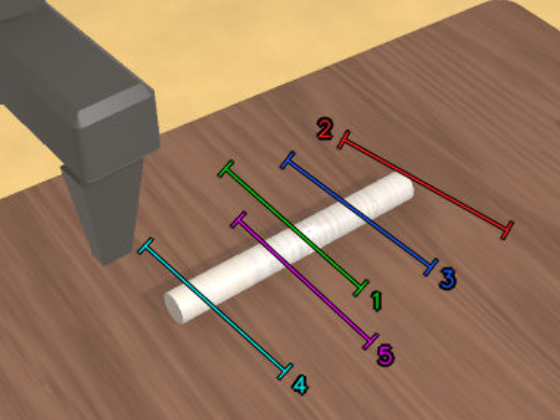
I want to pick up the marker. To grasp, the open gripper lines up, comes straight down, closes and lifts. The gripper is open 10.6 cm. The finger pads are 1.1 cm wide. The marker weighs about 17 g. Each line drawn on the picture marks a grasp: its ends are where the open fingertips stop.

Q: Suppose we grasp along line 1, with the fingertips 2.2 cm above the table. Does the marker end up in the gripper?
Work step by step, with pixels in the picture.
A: Open fingertips: (225, 168) and (361, 288)
Way in: clear.
Between the pads: nothing. They close 0.6 cm short of it.
Answer: No.
